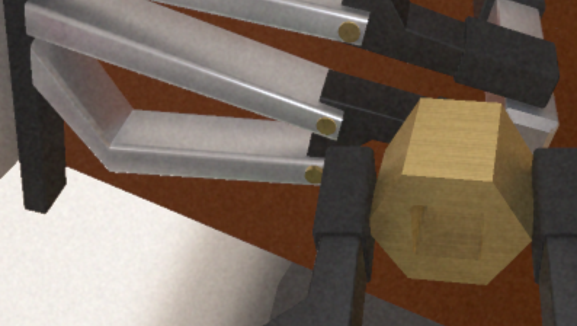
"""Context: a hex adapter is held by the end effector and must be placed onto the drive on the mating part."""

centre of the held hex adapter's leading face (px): (460, 154)
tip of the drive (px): (523, 143)
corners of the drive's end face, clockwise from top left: (509, 118), (554, 130), (536, 166), (493, 155)
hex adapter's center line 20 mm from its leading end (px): (449, 222)
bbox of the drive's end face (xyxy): [493, 118, 554, 166]
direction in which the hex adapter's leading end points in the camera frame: [0.12, -0.71, 0.70]
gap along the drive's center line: 12 mm
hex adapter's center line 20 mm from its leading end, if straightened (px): (460, 218)
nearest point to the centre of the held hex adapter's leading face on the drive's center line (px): (527, 175)
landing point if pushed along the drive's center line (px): (460, 121)
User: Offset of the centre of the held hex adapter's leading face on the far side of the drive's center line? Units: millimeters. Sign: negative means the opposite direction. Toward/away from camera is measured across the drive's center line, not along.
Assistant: -7
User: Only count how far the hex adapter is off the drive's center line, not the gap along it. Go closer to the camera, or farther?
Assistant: Farther.
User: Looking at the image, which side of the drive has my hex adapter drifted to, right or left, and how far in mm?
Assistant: Left, 14 mm
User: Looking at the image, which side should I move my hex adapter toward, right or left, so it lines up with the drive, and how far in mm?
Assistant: Right, 14 mm
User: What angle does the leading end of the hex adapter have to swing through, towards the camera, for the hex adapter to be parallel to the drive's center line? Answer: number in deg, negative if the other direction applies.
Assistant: -2
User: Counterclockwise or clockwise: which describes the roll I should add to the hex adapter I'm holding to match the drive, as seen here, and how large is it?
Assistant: Clockwise, 18°.
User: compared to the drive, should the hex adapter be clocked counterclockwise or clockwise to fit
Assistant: clockwise
